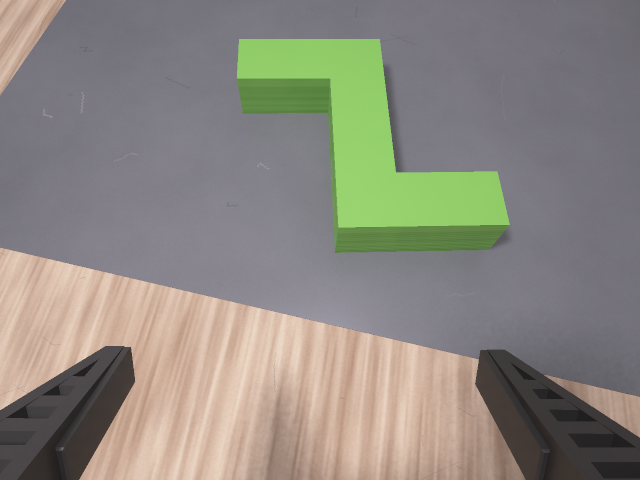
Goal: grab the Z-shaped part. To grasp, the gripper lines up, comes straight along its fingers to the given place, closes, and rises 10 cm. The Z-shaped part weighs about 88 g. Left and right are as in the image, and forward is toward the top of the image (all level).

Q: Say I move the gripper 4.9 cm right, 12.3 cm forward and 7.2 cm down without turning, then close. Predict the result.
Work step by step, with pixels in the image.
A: Open fingertips: (342, 117) and (493, 120)
Their height above the table: 1.2 cm
Way in: a finger hits the Z-shaped part at (341, 130).
Answer: A finger hits the Z-shaped part on the way in.

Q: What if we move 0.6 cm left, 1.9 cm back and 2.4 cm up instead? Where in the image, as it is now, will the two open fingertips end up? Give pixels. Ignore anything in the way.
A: (8, 469) and (509, 471)

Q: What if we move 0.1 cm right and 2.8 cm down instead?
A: (175, 386) and (447, 388)

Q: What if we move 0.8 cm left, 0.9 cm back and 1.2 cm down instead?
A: (108, 416) and (429, 418)

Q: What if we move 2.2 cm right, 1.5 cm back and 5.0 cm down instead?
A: (261, 457) and (504, 458)
